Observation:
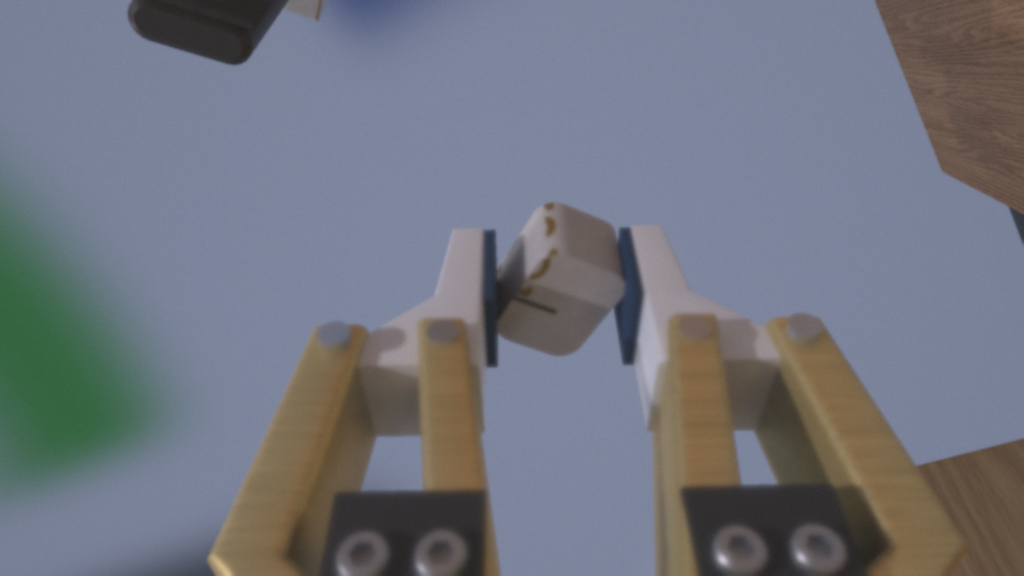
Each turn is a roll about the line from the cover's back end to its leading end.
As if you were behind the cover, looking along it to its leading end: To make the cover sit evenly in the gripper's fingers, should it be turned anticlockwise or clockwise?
Anticlockwise
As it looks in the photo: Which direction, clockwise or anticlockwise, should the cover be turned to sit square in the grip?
Anticlockwise
